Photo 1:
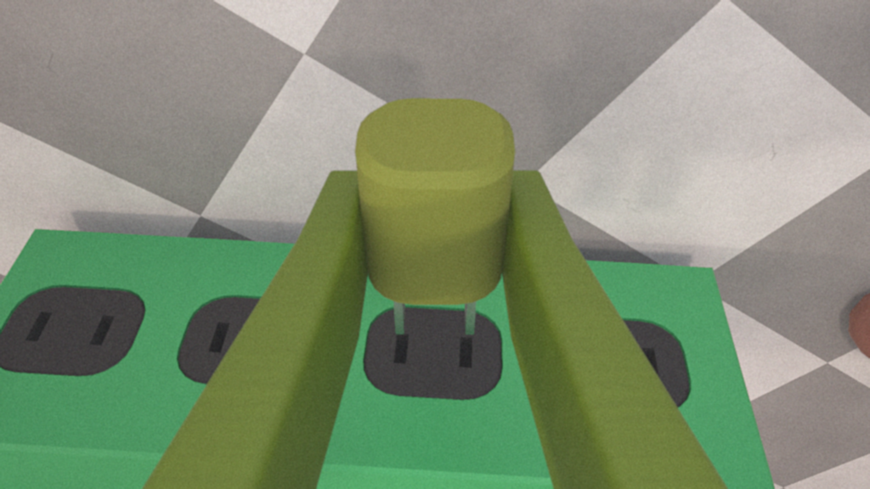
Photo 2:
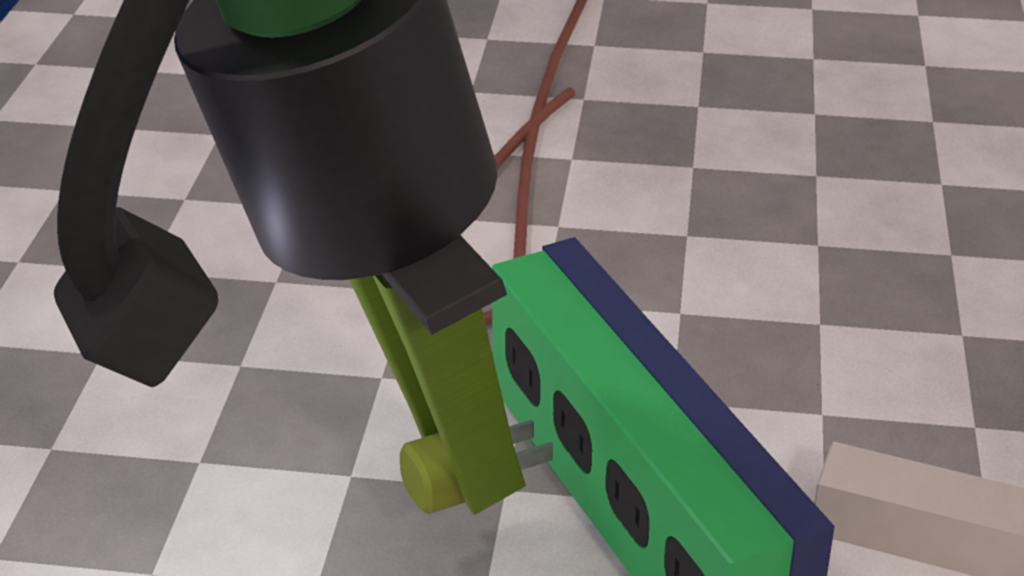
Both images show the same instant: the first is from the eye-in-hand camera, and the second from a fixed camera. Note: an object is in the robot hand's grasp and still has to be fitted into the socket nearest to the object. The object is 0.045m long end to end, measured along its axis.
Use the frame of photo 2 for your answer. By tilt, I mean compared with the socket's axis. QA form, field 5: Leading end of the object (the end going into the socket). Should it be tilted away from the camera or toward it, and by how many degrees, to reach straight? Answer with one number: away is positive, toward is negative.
-2°
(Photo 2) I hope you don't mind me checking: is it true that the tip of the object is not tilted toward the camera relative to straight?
Yes
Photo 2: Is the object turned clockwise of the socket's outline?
No.
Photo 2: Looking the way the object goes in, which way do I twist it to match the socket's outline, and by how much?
Clockwise, 3°
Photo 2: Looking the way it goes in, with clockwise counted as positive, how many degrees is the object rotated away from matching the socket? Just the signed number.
-3
